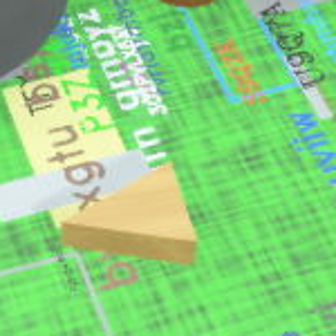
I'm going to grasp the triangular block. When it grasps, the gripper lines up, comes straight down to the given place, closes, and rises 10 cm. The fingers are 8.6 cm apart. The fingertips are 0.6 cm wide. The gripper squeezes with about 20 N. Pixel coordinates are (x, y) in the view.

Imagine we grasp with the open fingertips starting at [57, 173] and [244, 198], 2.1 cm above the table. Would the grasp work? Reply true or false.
false
